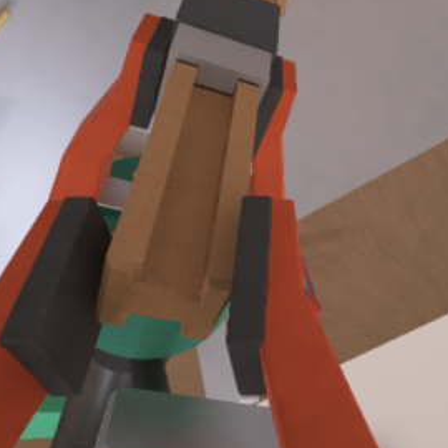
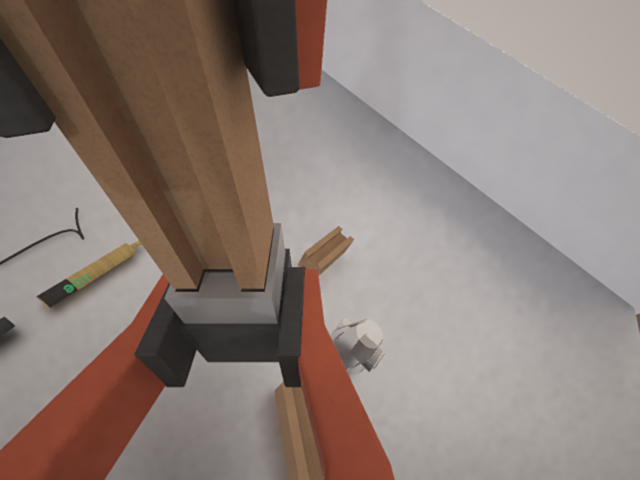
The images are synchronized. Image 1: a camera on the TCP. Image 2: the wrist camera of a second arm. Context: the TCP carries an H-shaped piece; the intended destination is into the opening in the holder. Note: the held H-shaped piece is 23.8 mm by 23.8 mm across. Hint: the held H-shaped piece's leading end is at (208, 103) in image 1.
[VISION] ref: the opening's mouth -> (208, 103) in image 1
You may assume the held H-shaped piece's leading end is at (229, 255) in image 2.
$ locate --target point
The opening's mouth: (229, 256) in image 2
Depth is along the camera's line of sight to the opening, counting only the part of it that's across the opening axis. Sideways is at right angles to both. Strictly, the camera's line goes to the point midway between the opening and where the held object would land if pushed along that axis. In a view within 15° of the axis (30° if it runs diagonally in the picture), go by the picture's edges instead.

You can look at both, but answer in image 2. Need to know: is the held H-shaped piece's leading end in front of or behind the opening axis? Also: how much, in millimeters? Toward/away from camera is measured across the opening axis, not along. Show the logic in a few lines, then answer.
Image 2: leading end at (229, 255), opening at (229, 256)
Image 1: leading end at (208, 103), opening at (208, 103)
Let g be the gap along the axis, d the offset away from image 2's camera, and s the offset to the right in image 2
s ≈ 0.0 mm
In image 2 it looks 0.2 mm out along the axis: 0.67 g + 0.75 d = 0.2
In image 1 it looks 0.0 mm out along the axis: 0.63 g - 0.71 d - 0.3 s = 0.0
Solving: g = 0.1 mm, d = 0.1 mm
=> 0.1 mm behind

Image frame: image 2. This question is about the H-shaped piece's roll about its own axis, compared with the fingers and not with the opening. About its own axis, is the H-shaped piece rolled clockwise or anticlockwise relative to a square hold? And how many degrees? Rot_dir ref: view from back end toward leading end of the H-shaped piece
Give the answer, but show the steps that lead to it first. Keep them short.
Across its leading end, its midline runs from (192, 255) to (265, 255)
Square in the fingers, that would run from (191, 266) to (264, 245)
So it's rolled about 22° clockwise
=> 22° clockwise

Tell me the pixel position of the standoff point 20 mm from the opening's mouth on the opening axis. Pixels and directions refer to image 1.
(197, 150)

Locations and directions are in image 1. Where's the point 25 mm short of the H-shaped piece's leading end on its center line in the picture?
(194, 164)

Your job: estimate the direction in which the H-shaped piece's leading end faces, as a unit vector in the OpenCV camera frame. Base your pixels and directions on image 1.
[0.00, -0.68, 0.73]

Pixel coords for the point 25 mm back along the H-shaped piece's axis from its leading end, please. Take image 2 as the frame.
(203, 187)

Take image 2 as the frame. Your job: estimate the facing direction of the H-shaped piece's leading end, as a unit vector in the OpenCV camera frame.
[0.00, 0.67, 0.74]

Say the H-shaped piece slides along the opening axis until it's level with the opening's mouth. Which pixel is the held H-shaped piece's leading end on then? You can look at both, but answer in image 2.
(229, 256)

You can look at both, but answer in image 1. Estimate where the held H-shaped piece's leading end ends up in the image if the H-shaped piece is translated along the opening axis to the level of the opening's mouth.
(208, 103)

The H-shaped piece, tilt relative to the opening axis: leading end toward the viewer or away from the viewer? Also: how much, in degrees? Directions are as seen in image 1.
0°
